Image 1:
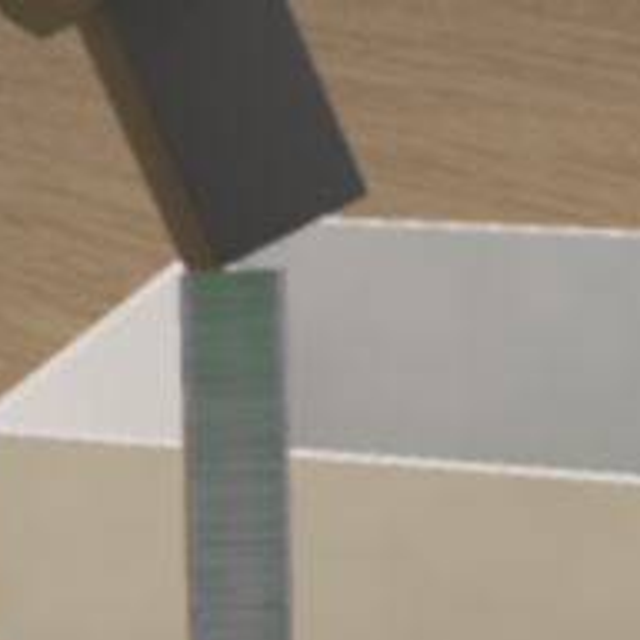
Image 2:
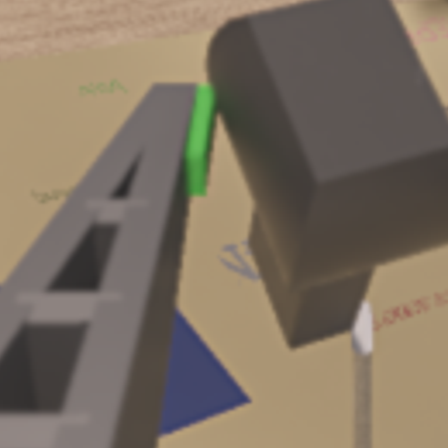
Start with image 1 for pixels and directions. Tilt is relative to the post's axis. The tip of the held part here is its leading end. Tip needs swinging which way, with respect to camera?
Toward the camera.

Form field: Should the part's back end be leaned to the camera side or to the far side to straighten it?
The back end should be leaned 9° to the far side.

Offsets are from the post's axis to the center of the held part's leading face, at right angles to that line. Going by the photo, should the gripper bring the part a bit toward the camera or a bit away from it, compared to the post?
A bit toward the camera, 7 mm.

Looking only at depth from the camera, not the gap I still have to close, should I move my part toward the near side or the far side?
Toward the near side.

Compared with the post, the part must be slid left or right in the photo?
Left

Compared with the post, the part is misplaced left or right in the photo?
Right

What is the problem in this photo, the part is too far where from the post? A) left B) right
B

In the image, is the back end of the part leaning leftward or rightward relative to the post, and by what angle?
Leftward, 22°

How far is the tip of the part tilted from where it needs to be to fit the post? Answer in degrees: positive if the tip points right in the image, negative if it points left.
+22°

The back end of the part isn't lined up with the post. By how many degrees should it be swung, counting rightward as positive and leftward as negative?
+22°
